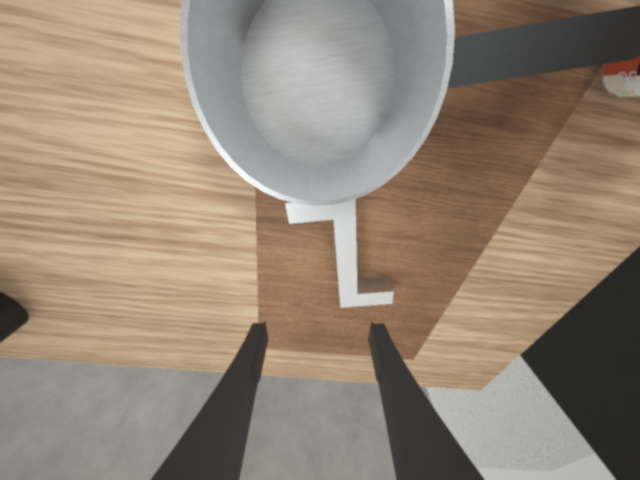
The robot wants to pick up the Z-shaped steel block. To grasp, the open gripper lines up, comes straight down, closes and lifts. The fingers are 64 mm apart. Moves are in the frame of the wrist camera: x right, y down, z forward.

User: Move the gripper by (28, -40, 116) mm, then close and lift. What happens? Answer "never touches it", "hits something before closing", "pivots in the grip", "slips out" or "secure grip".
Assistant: secure grip
